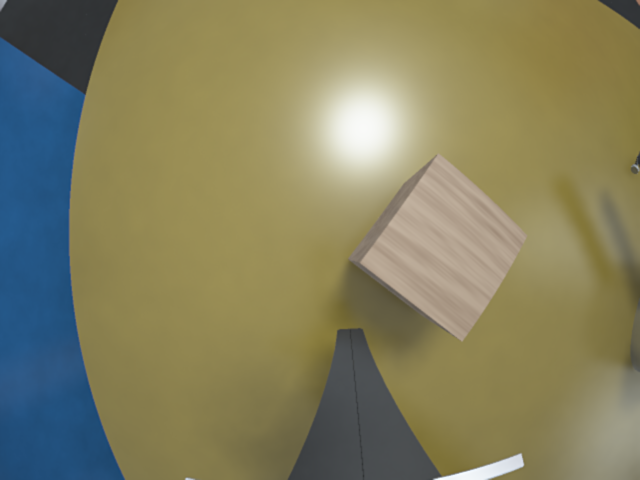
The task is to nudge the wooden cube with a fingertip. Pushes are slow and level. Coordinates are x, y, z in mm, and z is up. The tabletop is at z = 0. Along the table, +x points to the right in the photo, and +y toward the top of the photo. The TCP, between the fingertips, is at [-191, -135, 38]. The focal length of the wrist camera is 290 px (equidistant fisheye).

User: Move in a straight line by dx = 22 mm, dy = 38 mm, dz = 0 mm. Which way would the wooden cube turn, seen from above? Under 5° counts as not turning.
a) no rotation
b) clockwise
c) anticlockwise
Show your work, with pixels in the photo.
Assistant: The push goes from [349, 331] to [399, 245].
In the photo, it goes mostly up.
The center of mass is at [430, 249]. Projected to the push's height, it's at [438, 248].
The push's line passes left of the center of mass.
Pushing up, left of the center of mass, turns it clockwise.
Answer: b

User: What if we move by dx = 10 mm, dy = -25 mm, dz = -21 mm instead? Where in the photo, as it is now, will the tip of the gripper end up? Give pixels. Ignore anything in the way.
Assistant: [364, 365]
